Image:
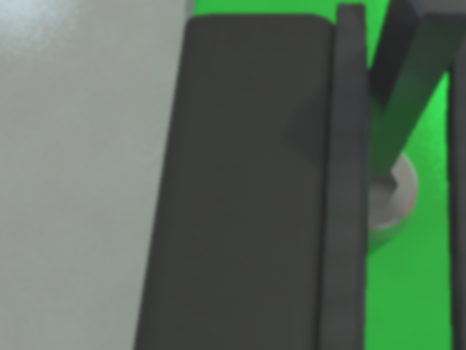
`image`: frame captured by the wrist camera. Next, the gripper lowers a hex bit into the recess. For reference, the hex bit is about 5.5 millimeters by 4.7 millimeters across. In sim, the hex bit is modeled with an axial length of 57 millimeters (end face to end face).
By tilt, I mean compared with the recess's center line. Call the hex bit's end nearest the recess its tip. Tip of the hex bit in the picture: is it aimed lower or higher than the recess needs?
higher

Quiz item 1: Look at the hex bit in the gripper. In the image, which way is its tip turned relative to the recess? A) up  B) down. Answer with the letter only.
A

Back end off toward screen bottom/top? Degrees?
Toward screen bottom, 5°

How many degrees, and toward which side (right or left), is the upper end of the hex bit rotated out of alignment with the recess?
5° to the right

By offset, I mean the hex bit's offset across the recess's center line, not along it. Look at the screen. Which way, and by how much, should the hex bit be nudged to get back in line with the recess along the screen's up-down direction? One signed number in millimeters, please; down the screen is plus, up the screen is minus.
+0.6 mm
